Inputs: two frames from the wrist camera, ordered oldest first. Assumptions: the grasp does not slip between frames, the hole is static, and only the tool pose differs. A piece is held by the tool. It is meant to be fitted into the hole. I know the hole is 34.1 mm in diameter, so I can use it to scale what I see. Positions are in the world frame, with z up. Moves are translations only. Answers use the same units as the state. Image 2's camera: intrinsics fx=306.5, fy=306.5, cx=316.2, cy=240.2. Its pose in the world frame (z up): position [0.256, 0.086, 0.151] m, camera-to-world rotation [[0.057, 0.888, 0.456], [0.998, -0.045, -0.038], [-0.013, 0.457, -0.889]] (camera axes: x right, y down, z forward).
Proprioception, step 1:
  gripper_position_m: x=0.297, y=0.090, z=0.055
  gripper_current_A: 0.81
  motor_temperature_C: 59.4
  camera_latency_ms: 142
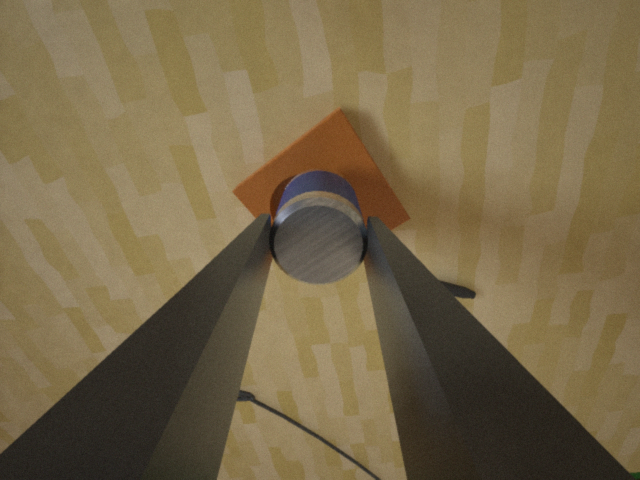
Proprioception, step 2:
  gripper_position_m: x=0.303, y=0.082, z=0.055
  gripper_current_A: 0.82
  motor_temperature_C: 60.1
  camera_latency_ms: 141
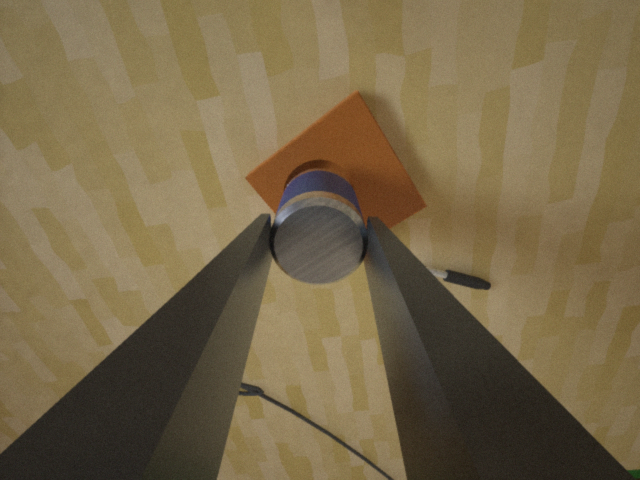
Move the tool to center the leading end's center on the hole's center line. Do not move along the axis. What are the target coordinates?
x=0.303, y=0.082, z=0.055
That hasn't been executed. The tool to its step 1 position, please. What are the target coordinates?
x=0.297, y=0.090, z=0.055
